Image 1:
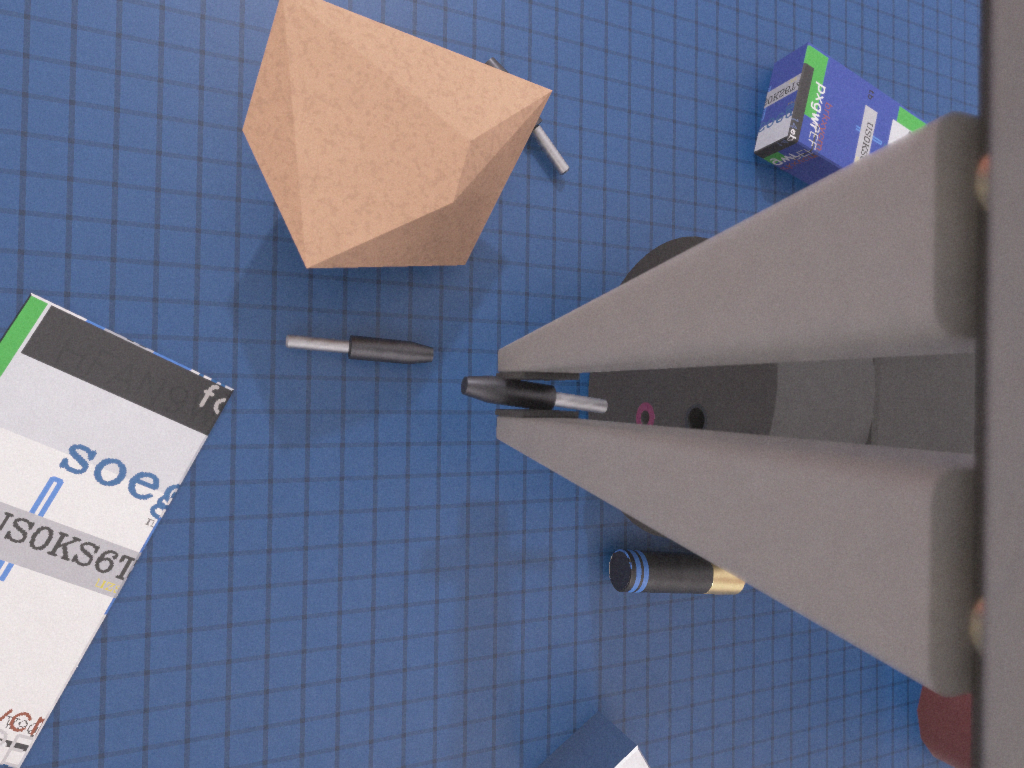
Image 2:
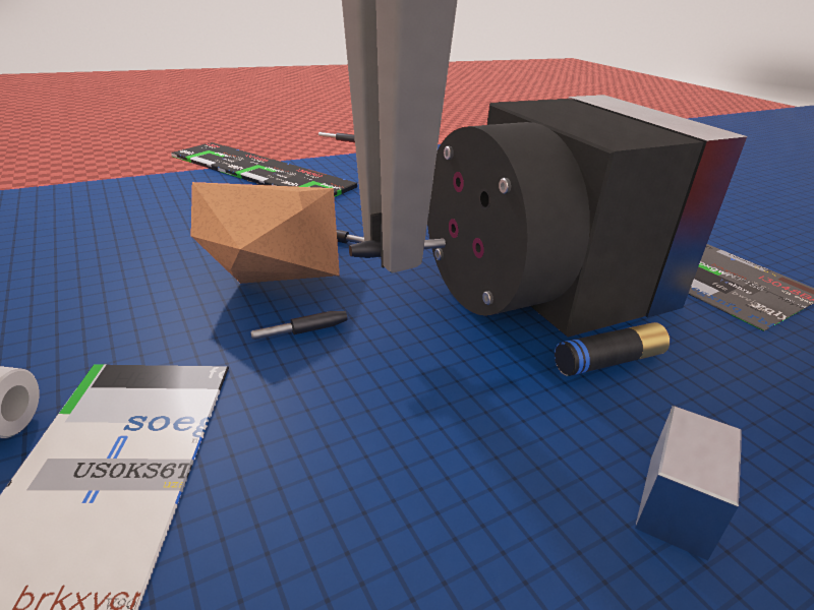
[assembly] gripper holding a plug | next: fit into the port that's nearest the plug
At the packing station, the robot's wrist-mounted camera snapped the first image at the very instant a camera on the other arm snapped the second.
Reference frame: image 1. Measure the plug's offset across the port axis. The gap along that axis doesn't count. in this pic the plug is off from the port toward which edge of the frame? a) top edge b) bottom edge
a

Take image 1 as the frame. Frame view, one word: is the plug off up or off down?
up

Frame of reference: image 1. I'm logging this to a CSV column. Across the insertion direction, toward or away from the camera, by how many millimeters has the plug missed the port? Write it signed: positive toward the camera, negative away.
4

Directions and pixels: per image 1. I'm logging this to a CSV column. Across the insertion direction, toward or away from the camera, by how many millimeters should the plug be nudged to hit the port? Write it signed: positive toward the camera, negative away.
-4

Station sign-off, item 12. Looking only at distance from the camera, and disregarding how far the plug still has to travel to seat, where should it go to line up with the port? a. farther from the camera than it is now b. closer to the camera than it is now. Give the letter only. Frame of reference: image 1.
a

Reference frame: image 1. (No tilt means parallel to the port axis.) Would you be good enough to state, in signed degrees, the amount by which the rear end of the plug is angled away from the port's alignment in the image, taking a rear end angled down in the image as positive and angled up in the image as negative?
-4°

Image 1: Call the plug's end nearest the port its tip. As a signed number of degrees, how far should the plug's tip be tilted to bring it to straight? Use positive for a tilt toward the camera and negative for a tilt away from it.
+3°

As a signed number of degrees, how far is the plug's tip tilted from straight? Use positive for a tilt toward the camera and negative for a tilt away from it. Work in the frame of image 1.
-3°

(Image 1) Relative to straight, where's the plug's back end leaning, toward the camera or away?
It's leaning toward the camera.
